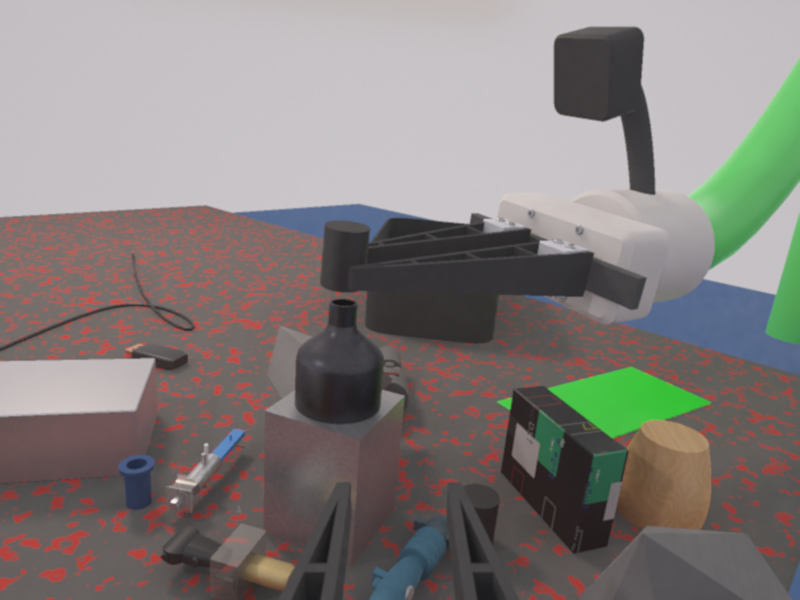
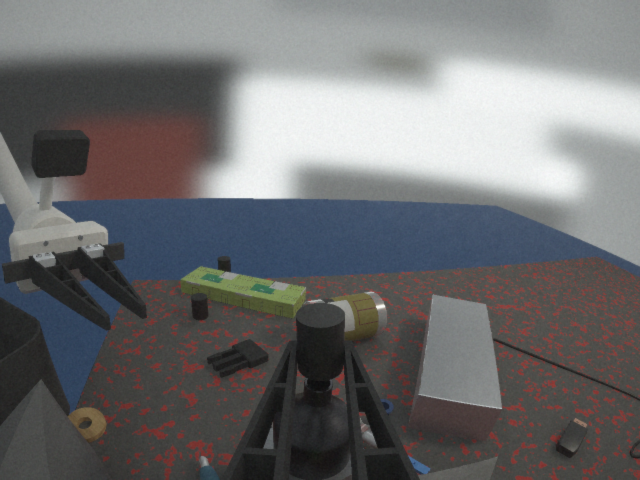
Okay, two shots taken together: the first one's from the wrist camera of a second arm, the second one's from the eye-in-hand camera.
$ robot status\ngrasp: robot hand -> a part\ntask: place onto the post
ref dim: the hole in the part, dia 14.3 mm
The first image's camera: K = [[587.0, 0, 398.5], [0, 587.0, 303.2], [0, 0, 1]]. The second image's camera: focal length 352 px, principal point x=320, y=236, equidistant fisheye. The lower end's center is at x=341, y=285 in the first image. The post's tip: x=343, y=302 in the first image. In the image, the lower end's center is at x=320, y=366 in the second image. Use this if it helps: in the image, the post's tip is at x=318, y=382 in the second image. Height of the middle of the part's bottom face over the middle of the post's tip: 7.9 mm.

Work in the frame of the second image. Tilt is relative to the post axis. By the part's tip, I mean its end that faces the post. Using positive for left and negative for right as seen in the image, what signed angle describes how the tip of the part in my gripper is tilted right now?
-4°
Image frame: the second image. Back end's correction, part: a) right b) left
a
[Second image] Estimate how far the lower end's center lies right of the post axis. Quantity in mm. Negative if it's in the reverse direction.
0.1
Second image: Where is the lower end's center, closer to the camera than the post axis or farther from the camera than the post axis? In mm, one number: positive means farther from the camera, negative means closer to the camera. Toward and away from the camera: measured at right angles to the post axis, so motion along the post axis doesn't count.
1.1
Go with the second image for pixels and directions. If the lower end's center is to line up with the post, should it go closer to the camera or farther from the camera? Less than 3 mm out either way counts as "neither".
neither
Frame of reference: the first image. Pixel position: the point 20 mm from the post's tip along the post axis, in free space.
x=345, y=257
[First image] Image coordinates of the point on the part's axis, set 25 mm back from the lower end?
x=347, y=228
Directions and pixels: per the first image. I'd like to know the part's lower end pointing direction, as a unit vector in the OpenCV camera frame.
[-0.12, 0.93, 0.35]
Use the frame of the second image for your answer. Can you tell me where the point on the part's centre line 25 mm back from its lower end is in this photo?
x=320, y=316
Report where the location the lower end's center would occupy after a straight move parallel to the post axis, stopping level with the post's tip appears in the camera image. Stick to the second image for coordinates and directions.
x=319, y=380
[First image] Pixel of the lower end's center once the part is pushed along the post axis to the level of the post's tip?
x=341, y=302
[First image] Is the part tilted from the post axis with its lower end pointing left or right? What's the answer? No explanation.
Left
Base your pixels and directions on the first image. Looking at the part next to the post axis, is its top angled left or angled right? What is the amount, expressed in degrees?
Right, 2°
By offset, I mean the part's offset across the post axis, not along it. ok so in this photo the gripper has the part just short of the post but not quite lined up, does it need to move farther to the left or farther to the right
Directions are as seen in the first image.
farther to the right
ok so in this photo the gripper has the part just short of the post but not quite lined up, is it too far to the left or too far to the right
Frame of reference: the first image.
too far to the left
